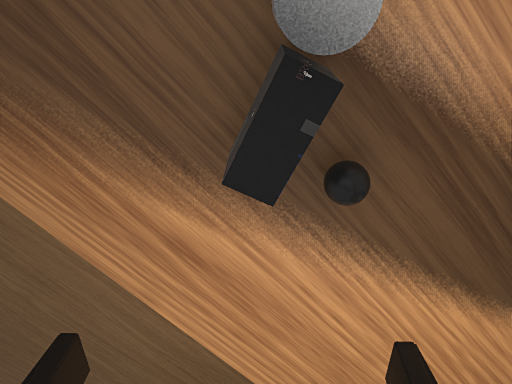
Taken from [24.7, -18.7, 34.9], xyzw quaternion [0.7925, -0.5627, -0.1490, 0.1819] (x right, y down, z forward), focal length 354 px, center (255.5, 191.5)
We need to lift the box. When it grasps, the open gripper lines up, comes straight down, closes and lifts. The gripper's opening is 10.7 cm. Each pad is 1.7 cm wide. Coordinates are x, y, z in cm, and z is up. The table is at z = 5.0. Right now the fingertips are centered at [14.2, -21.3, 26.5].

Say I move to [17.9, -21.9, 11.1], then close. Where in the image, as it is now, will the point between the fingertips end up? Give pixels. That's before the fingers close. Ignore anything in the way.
[278, 132]

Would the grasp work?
Yes

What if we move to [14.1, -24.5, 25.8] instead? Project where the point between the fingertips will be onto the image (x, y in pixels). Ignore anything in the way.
[317, 364]

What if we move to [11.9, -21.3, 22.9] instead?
[227, 320]

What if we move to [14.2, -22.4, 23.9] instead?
[265, 309]
